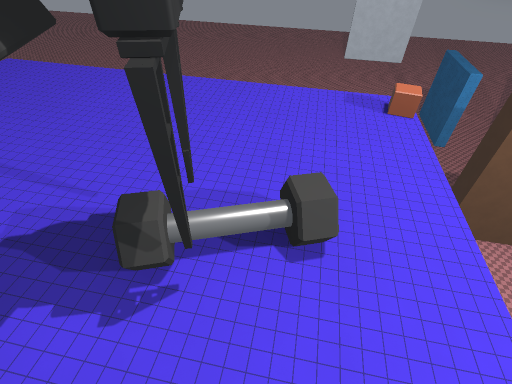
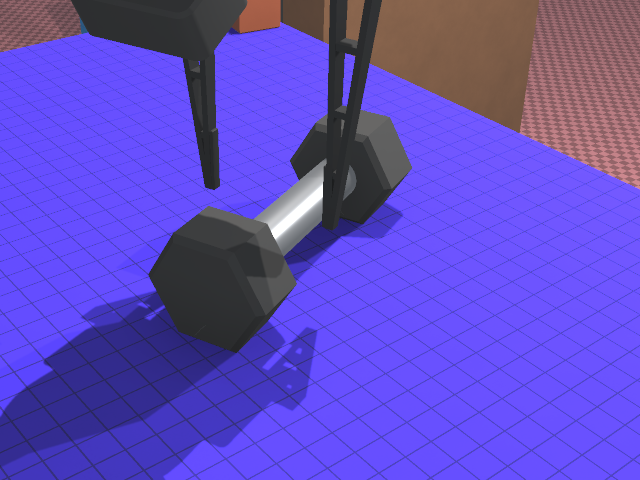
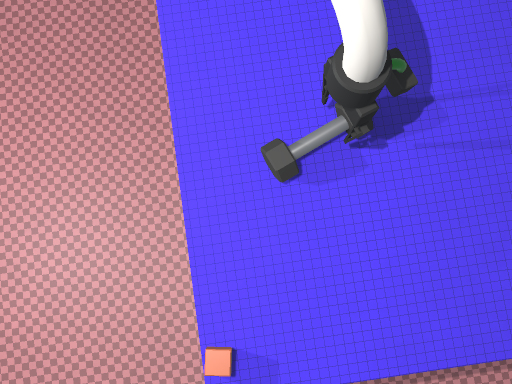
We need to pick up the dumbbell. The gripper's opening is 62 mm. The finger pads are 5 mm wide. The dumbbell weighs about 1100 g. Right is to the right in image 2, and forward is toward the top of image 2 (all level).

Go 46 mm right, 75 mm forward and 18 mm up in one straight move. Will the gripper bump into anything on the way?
No
